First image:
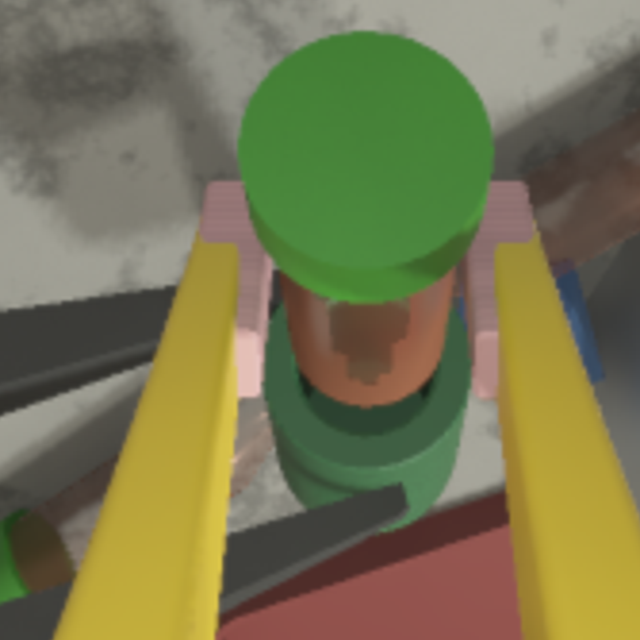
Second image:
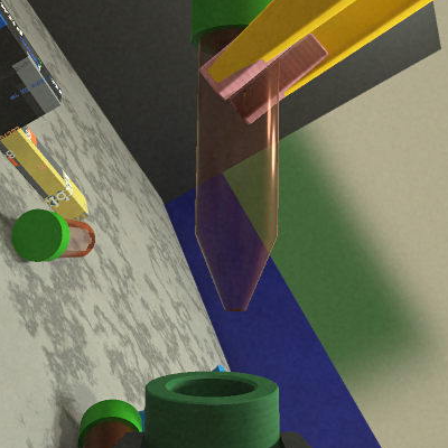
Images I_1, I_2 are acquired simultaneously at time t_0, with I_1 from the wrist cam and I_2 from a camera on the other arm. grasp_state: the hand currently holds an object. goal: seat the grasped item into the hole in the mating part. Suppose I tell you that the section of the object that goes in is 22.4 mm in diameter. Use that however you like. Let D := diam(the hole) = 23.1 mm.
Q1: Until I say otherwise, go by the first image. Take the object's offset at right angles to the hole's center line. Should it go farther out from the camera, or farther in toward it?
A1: Farther out from the camera, 6.5 mm.
